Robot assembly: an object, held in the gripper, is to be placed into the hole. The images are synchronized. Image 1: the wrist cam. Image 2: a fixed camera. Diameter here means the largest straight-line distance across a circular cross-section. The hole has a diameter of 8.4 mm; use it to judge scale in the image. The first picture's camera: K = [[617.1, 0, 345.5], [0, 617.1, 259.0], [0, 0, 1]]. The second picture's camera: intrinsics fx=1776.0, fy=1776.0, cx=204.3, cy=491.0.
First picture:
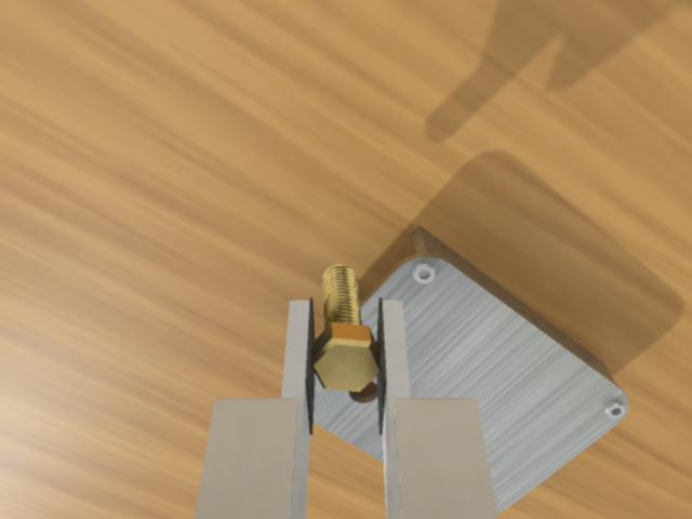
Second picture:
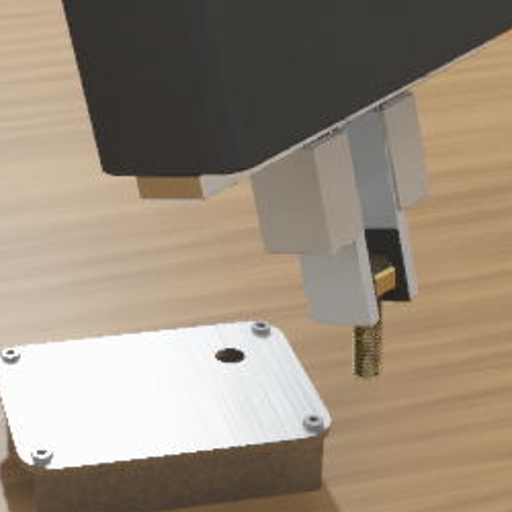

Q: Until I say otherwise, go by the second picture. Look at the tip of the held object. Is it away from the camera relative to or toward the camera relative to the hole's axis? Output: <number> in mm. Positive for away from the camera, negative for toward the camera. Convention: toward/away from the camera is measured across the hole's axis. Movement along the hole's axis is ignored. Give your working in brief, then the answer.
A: The second picture: tip at [366, 372], hole at [230, 355]
The first picture: tip at [339, 277], hole at [363, 391]
Let g be the gap along the axis, d the offset away from the second picture's camera, and s the offset to the right in the second picture
s ≈ 36.6 mm
In the second picture it looks -3.4 mm out along the axis: 0.86 g + 0.5 d - 0.02 s = -3.4
In the first picture it looks -4.5 mm across the axis (right is positive): -0.85 d - 0.52 s = -4.5
Solving: g = 6.8 mm, d = -17.1 mm
Answer: -17.1
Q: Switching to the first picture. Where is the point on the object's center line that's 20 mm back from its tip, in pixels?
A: [343, 329]
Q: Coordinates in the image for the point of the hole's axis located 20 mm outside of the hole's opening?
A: [365, 445]
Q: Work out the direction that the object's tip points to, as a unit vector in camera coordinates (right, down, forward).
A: [-0.05, -0.51, 0.86]
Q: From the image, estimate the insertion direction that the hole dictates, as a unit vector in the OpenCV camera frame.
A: [0.00, -0.47, 0.88]
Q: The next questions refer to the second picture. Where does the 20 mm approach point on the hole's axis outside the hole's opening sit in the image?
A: [232, 290]
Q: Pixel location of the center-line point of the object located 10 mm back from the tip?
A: [366, 339]
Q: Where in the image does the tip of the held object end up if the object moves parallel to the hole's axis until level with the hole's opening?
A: [364, 395]
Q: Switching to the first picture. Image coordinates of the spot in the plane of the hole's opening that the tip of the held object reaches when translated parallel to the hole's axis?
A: [339, 263]
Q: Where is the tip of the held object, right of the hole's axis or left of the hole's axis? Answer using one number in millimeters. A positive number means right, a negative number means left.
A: -5.5
